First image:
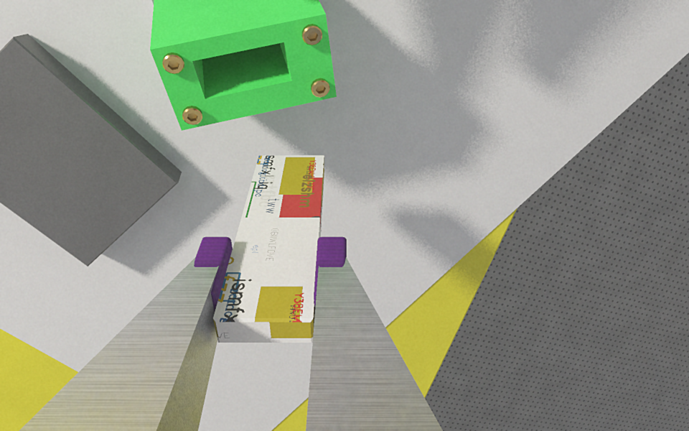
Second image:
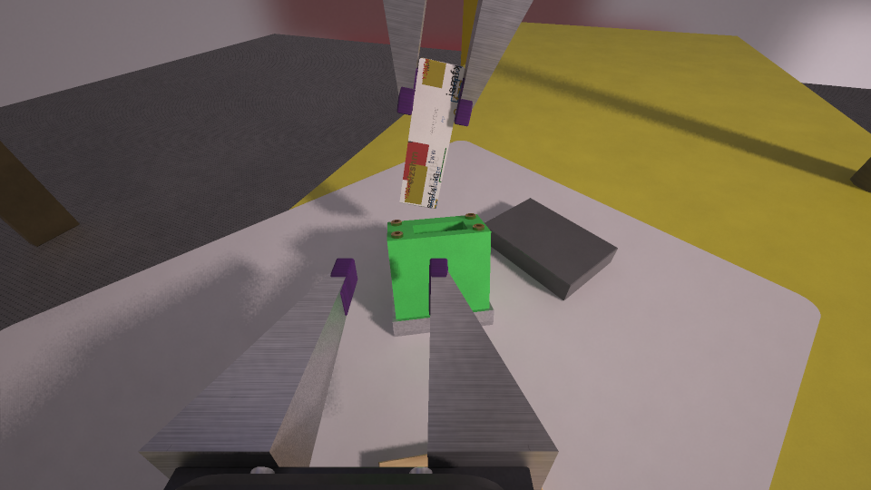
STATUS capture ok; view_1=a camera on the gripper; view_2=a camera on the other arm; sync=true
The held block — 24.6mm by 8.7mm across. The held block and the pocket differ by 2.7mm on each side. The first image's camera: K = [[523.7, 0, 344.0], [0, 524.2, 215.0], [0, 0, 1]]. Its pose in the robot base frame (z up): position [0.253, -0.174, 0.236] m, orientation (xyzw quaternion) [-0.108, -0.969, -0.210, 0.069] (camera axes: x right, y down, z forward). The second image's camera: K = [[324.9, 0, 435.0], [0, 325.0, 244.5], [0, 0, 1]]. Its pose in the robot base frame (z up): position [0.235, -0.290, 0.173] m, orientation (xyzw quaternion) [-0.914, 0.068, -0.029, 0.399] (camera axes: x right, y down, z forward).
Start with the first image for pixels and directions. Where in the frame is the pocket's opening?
[243, 71]

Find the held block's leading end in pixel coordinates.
[292, 164]

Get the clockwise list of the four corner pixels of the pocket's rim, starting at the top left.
[192, 61], [284, 42], [291, 80], [205, 99]

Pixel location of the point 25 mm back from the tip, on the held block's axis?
[286, 200]

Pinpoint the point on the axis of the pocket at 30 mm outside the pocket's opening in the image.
[253, 119]

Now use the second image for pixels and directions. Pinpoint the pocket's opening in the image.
[439, 227]

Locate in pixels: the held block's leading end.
[418, 203]

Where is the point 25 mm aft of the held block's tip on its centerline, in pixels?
[424, 168]

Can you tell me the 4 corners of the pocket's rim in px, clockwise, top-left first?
[412, 225], [462, 220], [468, 229], [414, 234]

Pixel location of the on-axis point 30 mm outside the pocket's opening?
[437, 174]

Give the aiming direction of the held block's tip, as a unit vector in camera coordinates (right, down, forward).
[-0.18, 0.84, 0.52]

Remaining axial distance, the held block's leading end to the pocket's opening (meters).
0.0033 m

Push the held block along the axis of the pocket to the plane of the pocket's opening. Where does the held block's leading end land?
[418, 208]

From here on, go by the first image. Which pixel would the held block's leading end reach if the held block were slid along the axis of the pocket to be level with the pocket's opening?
[290, 159]

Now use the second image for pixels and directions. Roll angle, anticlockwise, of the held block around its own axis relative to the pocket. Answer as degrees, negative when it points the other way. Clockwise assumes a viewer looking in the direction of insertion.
-7

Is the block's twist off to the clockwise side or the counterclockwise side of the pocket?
clockwise

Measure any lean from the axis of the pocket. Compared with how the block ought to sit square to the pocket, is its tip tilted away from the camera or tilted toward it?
Away from the camera

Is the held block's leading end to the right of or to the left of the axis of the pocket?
Left

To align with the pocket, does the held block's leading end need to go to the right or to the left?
Right

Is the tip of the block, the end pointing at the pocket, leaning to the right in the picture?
No

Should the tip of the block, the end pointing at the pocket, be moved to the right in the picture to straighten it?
Yes

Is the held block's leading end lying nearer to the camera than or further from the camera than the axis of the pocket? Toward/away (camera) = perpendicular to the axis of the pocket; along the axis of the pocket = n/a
Further

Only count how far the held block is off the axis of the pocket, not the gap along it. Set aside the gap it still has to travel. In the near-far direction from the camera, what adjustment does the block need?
Move it nearer the camera.

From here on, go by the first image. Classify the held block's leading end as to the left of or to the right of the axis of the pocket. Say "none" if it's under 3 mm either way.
Right

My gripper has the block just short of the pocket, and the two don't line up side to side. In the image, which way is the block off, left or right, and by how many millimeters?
Right, 9.2 mm
